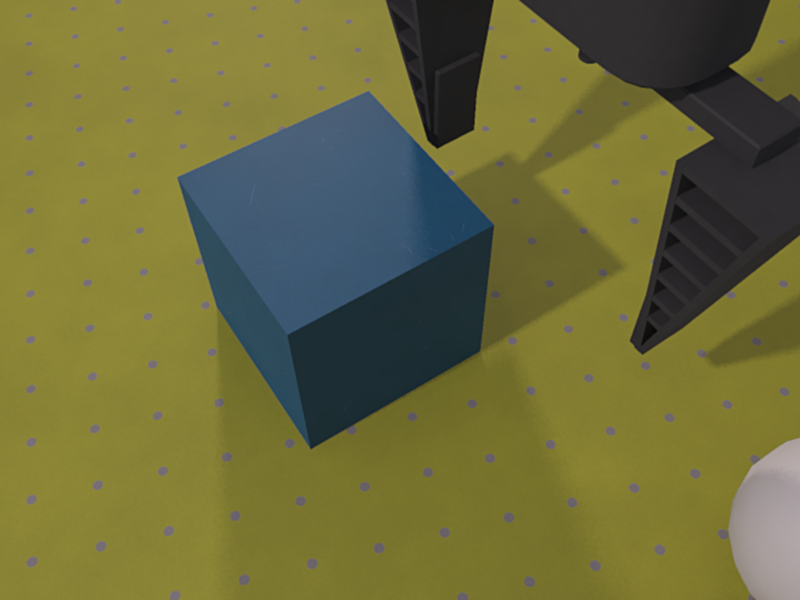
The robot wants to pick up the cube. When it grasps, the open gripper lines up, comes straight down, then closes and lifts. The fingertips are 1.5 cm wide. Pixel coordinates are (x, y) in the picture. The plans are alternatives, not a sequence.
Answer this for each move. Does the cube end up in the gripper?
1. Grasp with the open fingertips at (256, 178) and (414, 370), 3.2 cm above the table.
Yes.
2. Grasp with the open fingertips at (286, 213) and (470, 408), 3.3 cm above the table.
No.
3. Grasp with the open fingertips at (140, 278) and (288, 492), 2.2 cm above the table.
No.
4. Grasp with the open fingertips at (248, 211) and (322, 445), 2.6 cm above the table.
Yes.
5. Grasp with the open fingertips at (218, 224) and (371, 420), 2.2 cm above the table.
Yes.
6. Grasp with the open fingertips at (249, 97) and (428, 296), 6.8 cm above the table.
No.
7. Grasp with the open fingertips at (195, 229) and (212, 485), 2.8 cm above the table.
No.
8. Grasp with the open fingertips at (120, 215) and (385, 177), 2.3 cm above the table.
No.
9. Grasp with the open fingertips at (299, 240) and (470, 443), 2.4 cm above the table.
No.
